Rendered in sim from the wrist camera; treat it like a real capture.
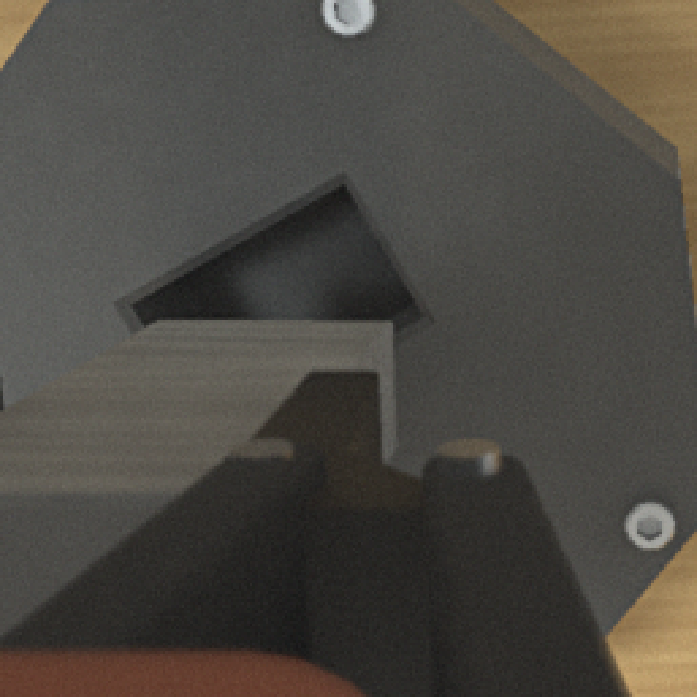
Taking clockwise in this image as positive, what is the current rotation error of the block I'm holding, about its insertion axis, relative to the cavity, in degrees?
+29°
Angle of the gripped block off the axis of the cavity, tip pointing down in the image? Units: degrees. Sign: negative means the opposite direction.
1
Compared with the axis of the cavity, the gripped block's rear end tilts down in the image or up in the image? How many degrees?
Up, 1°
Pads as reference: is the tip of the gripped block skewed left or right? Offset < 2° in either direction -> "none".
none
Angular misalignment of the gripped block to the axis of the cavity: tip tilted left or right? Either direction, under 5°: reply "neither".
neither
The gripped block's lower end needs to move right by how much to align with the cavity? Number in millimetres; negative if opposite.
-2.5
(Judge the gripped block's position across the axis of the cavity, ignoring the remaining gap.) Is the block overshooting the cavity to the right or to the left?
right
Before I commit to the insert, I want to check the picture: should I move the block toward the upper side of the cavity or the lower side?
Move it toward the upper side in the picture.
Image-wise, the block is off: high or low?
Low
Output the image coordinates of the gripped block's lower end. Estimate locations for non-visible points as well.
(280, 382)
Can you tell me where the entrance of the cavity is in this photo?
(274, 313)
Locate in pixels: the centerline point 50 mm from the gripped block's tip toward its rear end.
(142, 507)
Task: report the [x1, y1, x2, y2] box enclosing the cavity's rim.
[126, 185, 422, 436]
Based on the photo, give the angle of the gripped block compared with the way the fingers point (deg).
2°
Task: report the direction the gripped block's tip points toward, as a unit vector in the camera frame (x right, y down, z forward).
[0.01, -0.20, 0.98]
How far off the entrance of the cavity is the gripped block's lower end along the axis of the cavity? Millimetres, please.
8.9 mm
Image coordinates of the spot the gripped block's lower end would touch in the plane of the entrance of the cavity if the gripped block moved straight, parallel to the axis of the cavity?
(297, 365)
